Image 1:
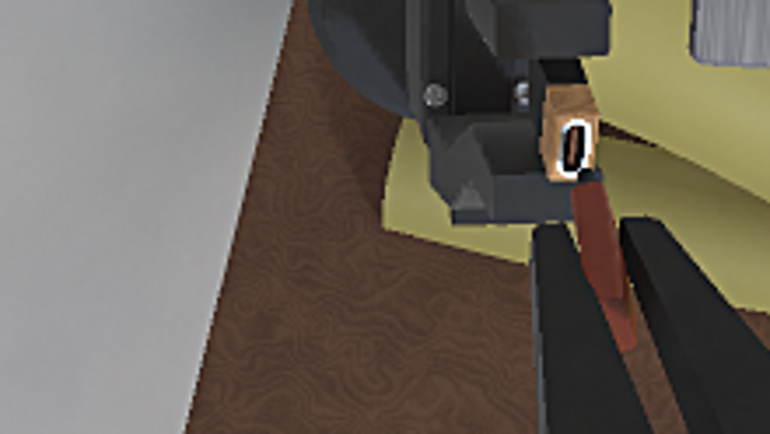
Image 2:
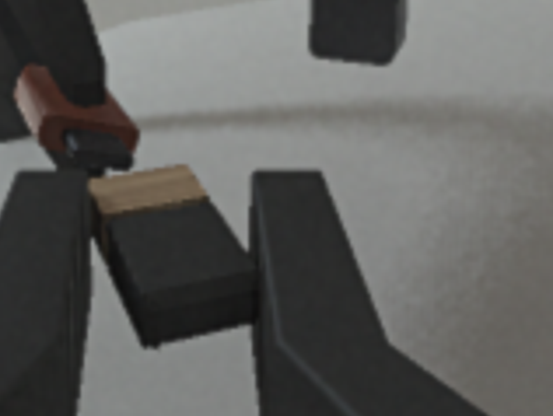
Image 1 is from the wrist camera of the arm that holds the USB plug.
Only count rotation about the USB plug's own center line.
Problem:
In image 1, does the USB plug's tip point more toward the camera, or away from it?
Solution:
Away

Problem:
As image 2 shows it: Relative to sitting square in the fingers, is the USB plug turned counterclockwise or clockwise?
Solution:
Clockwise
